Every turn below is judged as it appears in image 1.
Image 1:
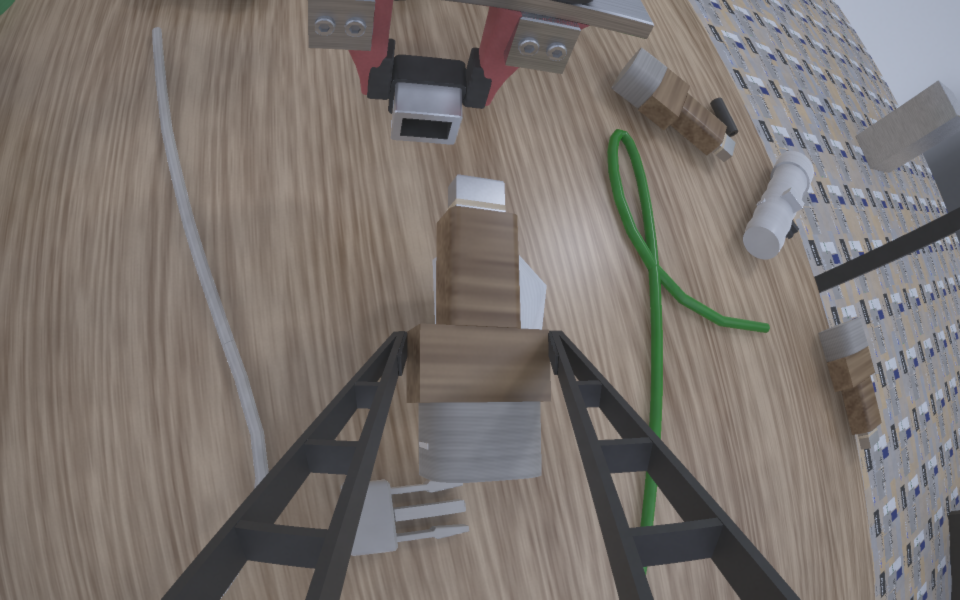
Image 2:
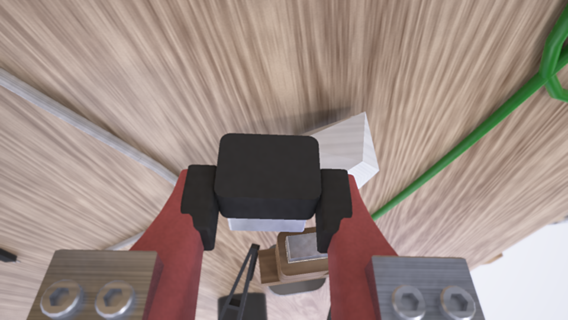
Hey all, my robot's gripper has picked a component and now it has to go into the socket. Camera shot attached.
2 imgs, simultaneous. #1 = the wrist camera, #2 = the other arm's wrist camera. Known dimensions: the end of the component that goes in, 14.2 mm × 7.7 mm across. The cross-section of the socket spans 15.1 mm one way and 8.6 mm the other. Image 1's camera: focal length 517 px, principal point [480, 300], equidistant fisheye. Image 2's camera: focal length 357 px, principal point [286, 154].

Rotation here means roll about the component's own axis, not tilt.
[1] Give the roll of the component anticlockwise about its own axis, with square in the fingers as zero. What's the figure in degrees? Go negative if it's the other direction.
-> -21
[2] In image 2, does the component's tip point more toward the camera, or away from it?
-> Toward
